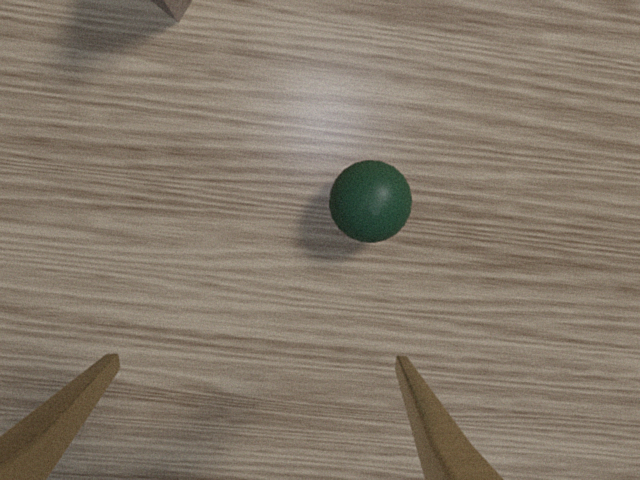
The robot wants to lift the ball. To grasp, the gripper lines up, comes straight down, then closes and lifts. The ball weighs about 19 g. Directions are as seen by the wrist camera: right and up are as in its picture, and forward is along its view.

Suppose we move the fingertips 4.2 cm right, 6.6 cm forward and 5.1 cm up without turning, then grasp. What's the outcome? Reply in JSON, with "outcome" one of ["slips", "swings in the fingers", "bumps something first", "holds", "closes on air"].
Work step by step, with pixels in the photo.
Open fingertips: [275, 213] and [459, 216]
Their height above the table: 2.2 cm
Way in: clear.
The fingers overlap it by 1.7 cm from their tips.
Width at the pads: 3.7 cm
Once gripped, the pads press on it about 15° from head-on.
Weight: about 19 g
Center of mass: [370, 201], 0.6 cm horizontally from the middle of where it's gripped
The pads can hold that.
Answer: {"outcome": "holds"}
